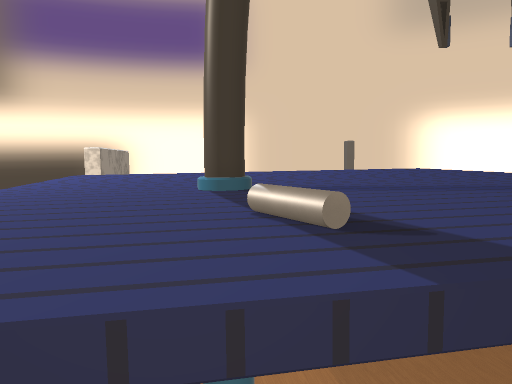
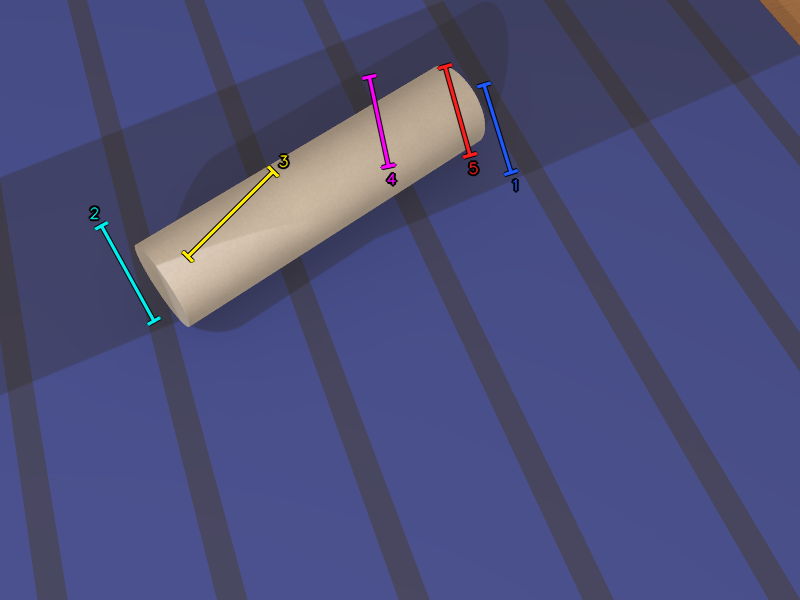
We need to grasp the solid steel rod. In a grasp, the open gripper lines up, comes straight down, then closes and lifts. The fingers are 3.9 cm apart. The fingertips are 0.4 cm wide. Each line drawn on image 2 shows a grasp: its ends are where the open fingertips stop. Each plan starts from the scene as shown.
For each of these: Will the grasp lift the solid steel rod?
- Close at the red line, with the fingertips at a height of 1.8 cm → No
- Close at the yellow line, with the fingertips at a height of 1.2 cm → No
